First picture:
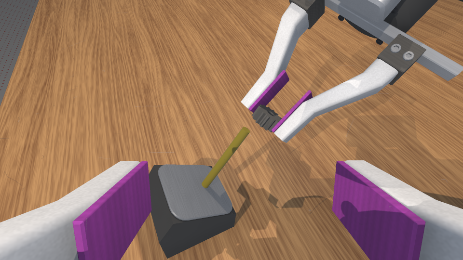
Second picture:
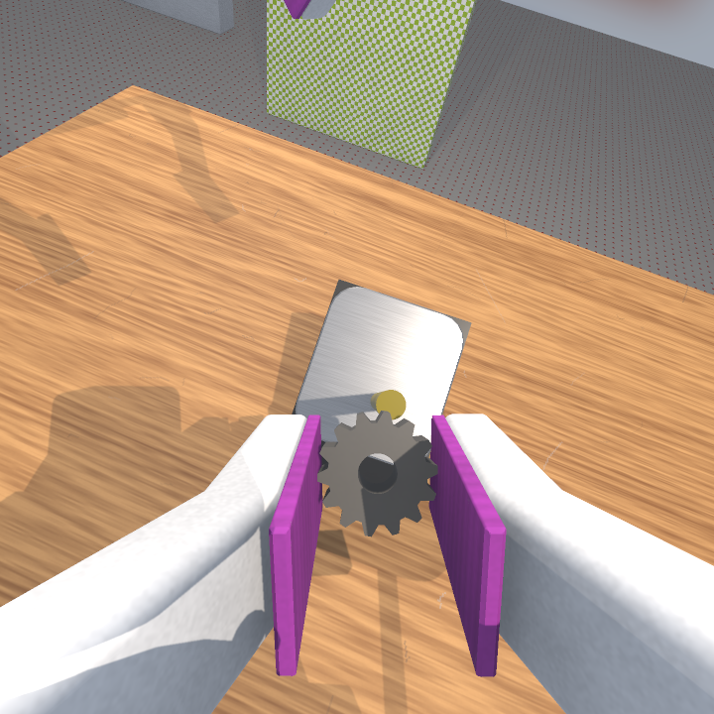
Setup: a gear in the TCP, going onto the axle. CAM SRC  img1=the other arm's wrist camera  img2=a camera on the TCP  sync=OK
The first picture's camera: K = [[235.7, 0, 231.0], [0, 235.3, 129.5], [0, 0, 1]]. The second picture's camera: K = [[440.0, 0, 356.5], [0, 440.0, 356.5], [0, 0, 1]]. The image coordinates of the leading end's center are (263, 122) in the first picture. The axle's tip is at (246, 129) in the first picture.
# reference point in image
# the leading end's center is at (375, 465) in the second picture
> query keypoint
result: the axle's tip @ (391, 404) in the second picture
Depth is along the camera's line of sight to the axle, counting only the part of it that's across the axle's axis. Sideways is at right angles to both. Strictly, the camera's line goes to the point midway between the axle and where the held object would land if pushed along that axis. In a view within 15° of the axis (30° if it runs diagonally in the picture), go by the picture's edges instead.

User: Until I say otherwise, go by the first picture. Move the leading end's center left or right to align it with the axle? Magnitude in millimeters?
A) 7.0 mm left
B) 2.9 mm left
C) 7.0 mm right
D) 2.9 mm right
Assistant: A

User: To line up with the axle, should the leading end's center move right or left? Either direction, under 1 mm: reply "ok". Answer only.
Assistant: left

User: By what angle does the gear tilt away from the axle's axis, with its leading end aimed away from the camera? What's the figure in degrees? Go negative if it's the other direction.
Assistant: -0.1

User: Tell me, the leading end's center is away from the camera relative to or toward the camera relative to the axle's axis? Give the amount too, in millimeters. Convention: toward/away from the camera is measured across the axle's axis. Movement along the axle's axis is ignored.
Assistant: away, 9.8 mm
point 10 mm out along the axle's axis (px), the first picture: (254, 119)
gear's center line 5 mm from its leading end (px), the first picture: (267, 117)
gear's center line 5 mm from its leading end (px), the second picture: (376, 469)
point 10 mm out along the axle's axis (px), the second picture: (394, 405)
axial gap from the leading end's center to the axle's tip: 8.7 mm
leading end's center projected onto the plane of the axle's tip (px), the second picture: (374, 458)
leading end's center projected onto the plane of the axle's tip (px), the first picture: (257, 131)

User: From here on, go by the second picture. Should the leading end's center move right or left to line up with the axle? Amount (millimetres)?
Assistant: right, 3.6 mm

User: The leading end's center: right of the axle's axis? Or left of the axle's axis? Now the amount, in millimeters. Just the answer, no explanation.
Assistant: left, 3.6 mm

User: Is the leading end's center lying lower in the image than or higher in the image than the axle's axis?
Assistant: lower

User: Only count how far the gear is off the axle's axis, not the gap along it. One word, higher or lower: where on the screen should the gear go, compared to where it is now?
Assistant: higher
